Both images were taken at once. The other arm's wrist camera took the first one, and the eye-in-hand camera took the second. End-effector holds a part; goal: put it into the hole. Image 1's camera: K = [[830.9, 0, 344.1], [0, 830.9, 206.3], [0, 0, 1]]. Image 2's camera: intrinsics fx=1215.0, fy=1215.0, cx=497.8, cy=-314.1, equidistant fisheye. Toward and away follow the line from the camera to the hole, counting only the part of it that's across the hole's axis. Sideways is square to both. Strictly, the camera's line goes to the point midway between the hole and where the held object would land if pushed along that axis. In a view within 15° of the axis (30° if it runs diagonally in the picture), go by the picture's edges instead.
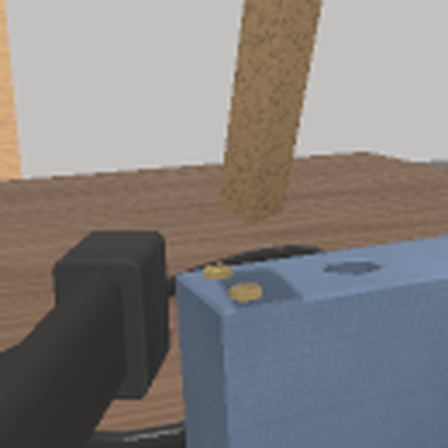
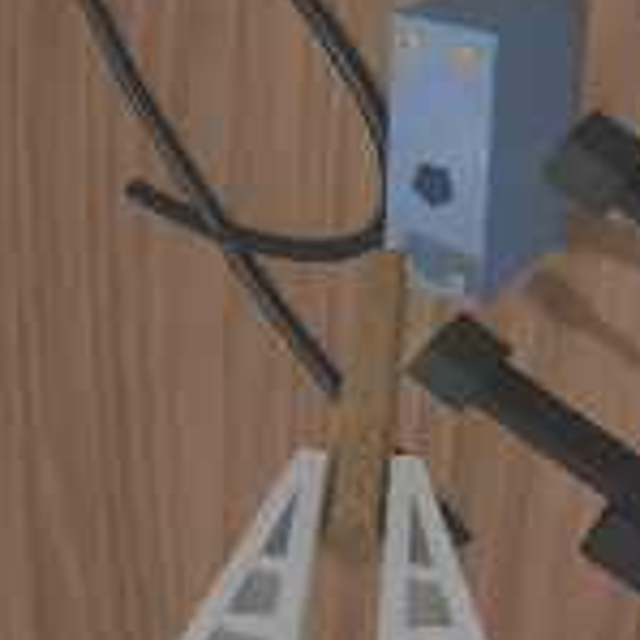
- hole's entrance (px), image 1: (352, 266)
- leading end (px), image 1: (250, 203)
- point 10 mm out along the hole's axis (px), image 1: (351, 206)
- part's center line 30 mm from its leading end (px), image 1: (277, 32)
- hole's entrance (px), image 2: (432, 186)
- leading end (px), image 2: (384, 266)
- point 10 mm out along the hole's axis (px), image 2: (406, 201)
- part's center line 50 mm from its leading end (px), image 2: (369, 399)
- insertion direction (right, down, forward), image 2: [0.47, 0.01, 0.88]
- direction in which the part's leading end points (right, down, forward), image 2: [-0.03, -0.02, 1.00]
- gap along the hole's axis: 11.6 mm
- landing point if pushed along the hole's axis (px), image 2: (414, 247)
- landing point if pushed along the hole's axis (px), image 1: (253, 274)
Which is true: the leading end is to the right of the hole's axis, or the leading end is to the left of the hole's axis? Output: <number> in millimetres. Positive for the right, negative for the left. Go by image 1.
-16.2
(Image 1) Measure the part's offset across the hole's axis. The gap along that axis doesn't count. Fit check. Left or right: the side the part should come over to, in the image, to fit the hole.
Right
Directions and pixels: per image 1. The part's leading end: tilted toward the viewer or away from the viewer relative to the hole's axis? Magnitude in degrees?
away, 27.9°
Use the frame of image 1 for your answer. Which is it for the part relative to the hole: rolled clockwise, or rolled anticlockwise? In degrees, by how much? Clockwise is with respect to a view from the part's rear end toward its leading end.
0.0°
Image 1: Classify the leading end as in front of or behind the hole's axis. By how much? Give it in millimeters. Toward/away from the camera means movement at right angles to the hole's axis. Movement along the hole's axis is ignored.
in front, 2.7 mm
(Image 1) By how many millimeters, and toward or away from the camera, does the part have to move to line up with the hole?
2.7 mm away from the camera.
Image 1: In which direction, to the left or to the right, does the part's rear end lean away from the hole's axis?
right
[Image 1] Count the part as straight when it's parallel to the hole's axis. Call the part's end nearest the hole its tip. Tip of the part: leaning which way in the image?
Left
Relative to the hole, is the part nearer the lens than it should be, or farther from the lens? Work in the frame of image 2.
Farther
